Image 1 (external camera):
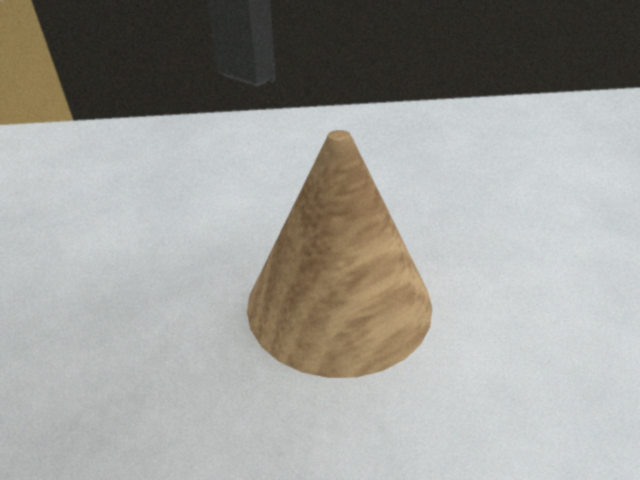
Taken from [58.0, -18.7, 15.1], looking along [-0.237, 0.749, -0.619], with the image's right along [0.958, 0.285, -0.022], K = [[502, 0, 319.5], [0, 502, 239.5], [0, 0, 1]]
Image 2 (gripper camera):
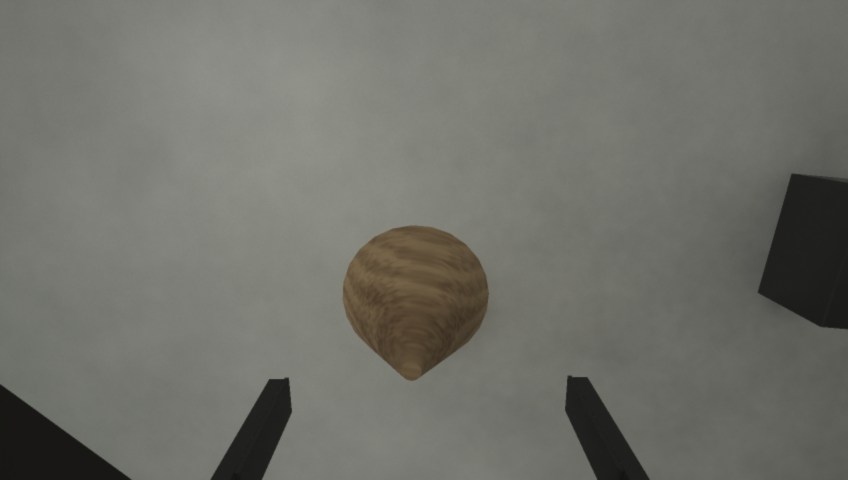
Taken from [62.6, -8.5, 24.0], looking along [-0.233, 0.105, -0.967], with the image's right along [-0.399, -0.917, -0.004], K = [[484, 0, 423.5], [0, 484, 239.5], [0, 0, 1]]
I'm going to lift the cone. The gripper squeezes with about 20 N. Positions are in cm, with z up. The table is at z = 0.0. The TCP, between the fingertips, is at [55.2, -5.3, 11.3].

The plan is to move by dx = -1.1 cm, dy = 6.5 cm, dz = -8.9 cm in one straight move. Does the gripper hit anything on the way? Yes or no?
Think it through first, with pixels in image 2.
Path of the gripper's tip: [428, 393] to [315, 356]
Height above the table: 11.3 cm to 2.4 cm
After 7.0 cm, a finger hits the cone at [441, 353].
Answer: Yes

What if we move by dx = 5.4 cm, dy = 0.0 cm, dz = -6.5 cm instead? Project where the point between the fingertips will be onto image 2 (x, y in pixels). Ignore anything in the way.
[373, 191]

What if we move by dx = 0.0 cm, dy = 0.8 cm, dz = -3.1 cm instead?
[408, 352]

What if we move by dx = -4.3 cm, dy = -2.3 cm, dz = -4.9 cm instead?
[521, 391]

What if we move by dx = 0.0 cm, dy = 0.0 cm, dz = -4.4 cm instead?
[427, 328]

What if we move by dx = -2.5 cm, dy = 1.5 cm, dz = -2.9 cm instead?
[417, 420]

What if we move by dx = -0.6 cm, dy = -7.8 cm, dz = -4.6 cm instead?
[625, 265]

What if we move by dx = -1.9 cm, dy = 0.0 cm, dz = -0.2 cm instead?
[452, 439]
